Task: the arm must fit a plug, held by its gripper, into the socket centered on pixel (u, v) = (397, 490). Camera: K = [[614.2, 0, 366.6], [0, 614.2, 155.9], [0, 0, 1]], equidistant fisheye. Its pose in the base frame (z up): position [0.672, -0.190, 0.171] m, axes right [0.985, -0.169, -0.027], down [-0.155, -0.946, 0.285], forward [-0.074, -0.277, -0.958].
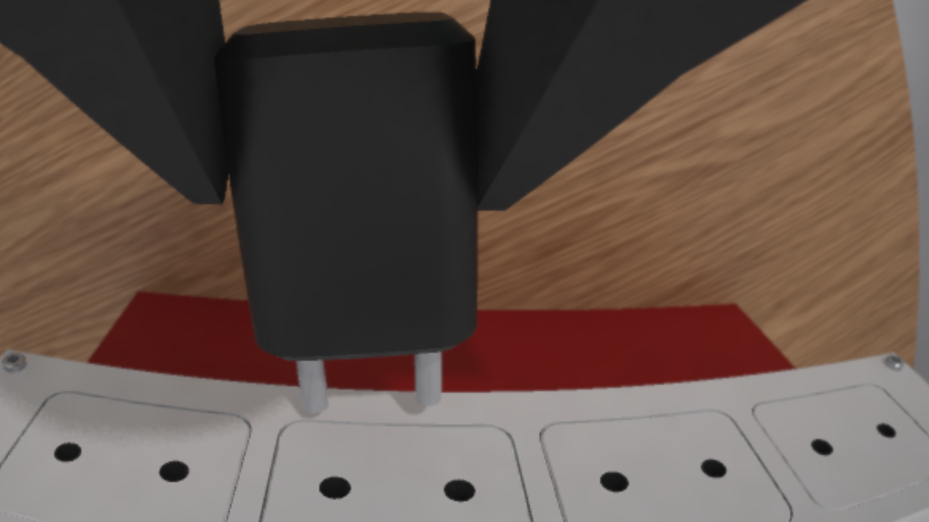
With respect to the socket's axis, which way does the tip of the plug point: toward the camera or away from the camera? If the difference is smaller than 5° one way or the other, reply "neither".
neither
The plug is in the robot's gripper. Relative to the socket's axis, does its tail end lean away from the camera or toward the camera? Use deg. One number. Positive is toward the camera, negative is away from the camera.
1
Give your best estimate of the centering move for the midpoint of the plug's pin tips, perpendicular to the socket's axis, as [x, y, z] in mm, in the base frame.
[4.2, -0.9, 15.7]
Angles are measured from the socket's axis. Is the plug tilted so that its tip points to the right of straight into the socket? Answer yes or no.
yes
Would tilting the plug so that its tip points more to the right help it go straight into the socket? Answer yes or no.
no
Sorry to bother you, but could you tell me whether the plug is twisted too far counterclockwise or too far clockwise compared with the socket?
Counterclockwise
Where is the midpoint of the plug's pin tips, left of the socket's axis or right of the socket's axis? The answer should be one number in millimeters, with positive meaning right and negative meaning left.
-5
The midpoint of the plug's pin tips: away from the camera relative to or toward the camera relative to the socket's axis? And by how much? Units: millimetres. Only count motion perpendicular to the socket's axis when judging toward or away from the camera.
away, 15 mm
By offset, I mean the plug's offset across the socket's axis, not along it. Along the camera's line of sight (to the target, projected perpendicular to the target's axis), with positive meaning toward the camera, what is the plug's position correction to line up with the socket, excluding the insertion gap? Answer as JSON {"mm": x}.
{"mm": 15}
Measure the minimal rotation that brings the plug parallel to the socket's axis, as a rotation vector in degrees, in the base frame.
[-1, 0, -5]
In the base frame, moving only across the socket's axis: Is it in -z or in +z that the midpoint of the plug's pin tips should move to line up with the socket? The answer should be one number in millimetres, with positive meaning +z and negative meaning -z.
16
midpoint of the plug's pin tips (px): [372, 404]
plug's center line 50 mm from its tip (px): [349, 112]
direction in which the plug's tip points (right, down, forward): [0.06, 0.95, 0.30]
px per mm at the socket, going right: 6.6
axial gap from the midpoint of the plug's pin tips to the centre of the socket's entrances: 5 mm
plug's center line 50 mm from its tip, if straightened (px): [385, 110]
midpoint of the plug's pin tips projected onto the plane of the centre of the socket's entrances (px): [371, 423]
